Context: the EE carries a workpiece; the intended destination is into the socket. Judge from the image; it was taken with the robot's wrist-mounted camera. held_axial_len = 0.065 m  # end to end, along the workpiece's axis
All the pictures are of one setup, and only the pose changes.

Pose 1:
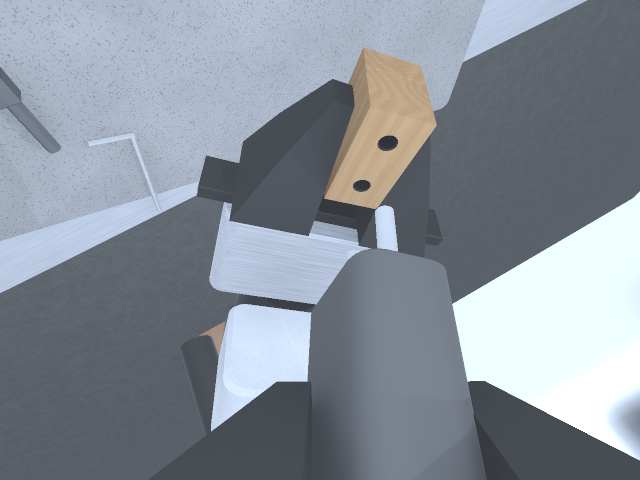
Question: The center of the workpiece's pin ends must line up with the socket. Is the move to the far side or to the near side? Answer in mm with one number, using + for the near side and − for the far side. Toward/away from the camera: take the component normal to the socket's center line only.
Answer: -4.5
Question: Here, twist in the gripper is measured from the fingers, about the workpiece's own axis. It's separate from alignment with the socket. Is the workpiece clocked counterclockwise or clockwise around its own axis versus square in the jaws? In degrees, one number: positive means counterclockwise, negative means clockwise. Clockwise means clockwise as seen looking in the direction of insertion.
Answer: -18.9
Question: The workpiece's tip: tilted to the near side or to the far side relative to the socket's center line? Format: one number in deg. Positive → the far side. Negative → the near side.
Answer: 3.4
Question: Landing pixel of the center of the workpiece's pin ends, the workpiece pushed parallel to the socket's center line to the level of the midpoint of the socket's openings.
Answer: [361, 156]
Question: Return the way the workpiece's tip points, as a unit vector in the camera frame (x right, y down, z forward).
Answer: [0.04, -0.80, 0.59]

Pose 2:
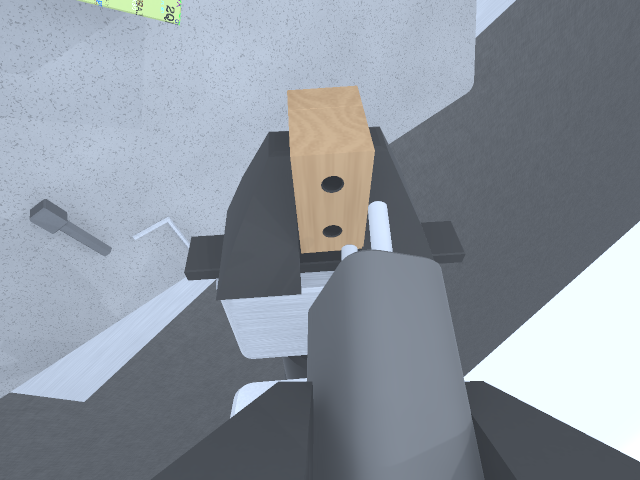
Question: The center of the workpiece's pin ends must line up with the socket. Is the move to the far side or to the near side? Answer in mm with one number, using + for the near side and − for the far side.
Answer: -1.8
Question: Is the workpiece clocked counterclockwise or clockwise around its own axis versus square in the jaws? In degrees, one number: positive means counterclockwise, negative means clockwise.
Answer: -17.1
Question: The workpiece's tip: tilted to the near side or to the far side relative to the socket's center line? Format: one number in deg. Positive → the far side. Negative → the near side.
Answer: -3.2
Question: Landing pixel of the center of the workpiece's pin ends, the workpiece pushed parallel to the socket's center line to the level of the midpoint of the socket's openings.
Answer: [356, 200]
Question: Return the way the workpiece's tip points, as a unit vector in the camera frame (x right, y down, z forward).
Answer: [0.00, -0.84, 0.55]

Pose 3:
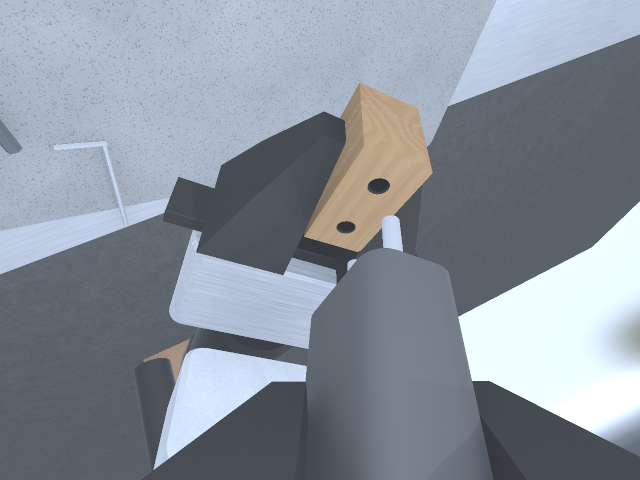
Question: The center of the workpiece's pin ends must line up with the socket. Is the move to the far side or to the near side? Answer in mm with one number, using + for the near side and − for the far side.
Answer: 1.3
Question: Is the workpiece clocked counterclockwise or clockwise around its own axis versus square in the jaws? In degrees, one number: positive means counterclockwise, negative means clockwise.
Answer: -24.3
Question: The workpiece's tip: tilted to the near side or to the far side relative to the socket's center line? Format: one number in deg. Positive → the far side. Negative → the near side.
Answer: 5.4
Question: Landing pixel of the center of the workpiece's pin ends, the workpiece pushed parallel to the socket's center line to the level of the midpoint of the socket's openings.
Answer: [369, 210]
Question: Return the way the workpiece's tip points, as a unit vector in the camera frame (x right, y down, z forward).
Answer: [0.07, -0.74, 0.67]

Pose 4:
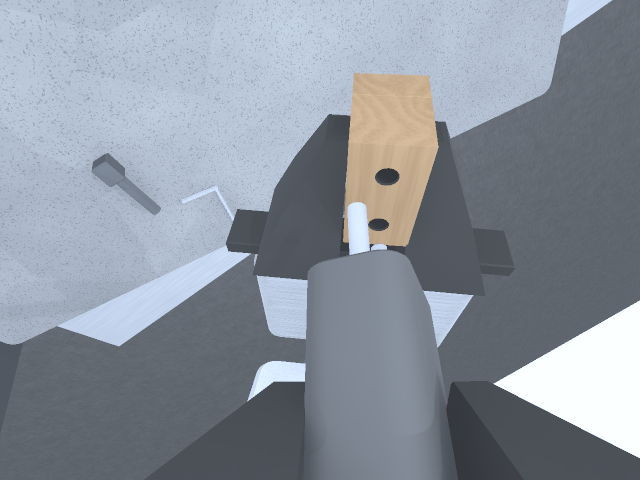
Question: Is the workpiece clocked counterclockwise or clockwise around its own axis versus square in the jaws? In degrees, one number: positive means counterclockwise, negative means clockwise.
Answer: 22.0
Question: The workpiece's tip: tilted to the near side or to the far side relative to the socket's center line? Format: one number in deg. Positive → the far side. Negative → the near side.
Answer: -2.3
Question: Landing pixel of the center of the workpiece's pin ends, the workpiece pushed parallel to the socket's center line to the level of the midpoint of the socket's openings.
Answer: [369, 202]
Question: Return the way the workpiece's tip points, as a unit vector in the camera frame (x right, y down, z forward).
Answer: [0.00, -0.84, 0.55]

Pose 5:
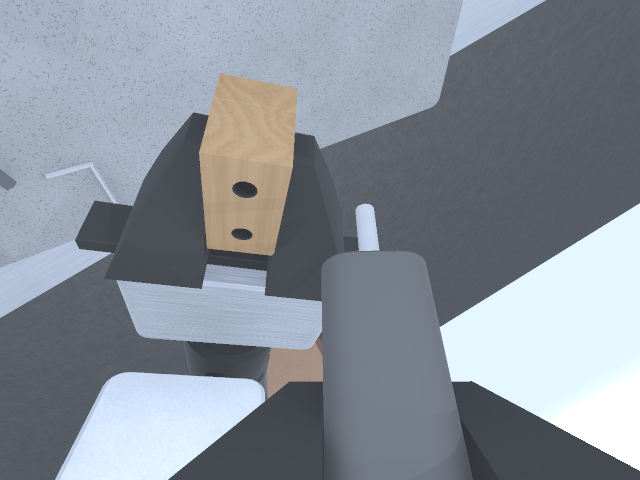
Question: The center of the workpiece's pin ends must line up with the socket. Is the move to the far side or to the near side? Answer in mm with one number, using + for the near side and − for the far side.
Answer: 1.0
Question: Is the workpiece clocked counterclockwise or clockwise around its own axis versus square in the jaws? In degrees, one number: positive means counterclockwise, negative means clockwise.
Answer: 0.0
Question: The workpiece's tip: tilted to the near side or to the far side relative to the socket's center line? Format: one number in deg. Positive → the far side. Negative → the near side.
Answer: 3.2
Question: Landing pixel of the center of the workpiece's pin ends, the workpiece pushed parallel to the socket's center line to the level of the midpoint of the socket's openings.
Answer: [360, 220]
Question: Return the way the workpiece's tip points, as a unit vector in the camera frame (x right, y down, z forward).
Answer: [-0.01, -0.81, 0.59]

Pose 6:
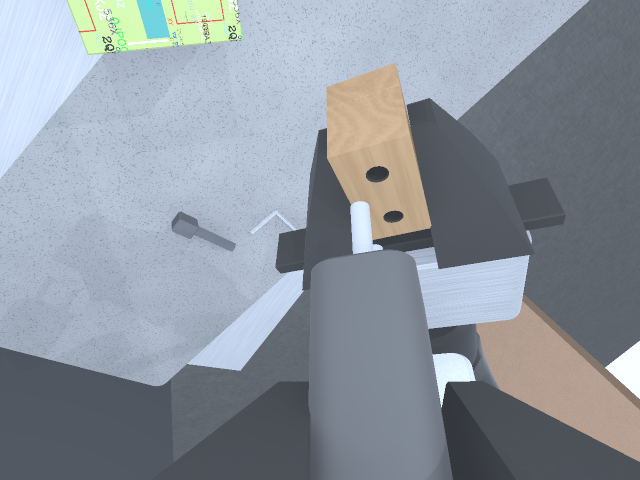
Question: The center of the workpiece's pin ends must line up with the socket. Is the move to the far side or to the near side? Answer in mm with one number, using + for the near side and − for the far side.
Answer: -2.5
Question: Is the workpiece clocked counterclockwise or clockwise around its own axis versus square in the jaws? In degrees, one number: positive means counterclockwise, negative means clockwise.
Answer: 16.4
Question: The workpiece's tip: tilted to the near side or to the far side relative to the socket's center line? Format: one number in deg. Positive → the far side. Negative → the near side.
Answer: 0.0
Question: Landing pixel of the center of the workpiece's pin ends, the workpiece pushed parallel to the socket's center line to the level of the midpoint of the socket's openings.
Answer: [364, 193]
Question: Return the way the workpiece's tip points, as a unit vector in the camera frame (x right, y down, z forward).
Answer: [0.00, -0.84, 0.55]
